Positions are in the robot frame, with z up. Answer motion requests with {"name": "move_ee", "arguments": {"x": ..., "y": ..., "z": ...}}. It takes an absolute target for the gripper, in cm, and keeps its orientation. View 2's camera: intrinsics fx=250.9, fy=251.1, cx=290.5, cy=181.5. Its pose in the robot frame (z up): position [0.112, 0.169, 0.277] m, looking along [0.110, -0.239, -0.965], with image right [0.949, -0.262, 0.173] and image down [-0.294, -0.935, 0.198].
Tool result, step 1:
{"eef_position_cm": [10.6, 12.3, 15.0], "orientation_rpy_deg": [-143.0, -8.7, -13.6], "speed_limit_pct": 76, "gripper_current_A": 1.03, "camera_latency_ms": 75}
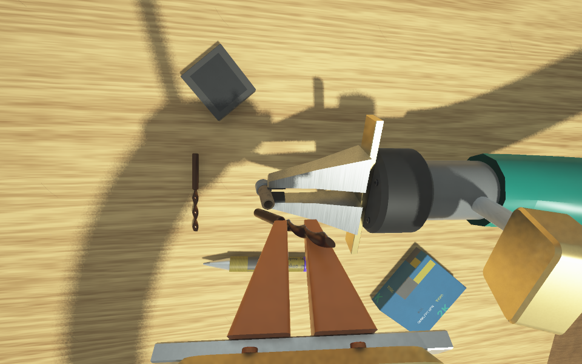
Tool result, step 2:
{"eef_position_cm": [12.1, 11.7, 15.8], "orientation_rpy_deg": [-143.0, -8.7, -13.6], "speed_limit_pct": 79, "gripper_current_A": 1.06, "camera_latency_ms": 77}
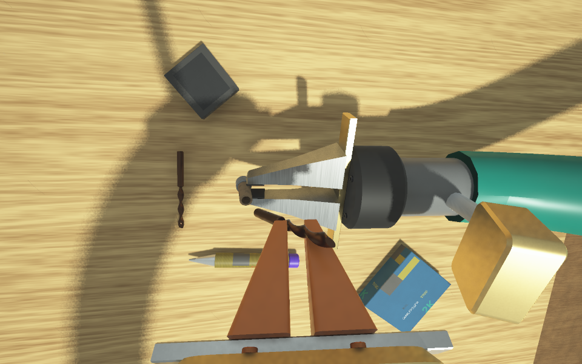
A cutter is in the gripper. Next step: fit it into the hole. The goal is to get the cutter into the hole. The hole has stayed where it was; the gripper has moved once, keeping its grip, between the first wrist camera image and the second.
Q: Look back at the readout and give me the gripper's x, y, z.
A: [12.1, 11.7, 15.8]
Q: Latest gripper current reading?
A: 1.06 A
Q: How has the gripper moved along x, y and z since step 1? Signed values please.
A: [1.5, -0.6, 0.8]
